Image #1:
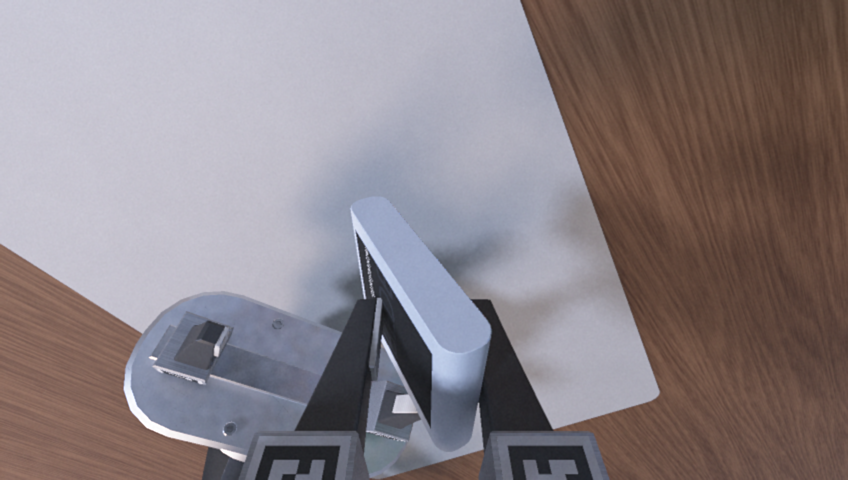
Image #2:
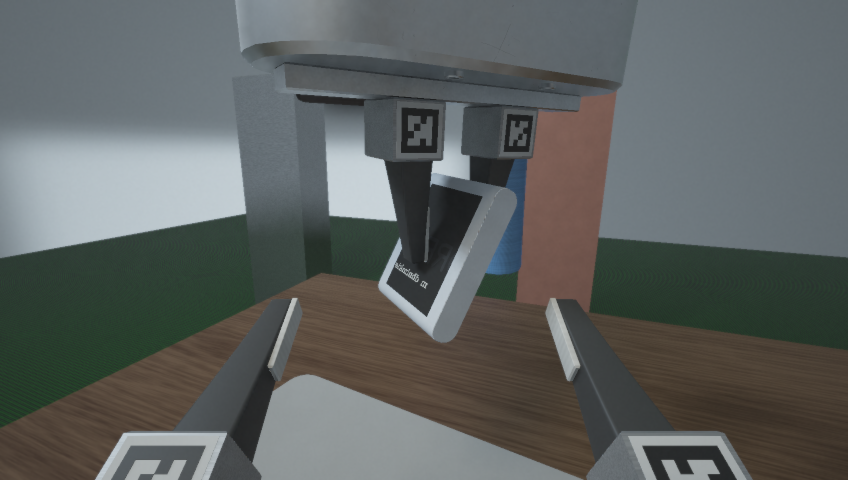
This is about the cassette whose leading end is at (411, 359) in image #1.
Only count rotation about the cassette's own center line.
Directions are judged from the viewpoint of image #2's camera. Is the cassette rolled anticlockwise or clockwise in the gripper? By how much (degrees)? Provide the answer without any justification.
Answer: 27.5 degrees clockwise
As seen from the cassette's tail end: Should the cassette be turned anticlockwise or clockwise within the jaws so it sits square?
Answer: Clockwise
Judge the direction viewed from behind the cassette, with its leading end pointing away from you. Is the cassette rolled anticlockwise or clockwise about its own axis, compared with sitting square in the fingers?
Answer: Anticlockwise
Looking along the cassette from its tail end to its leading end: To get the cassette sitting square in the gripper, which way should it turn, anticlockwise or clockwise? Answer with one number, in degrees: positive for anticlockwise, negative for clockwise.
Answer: -27.5
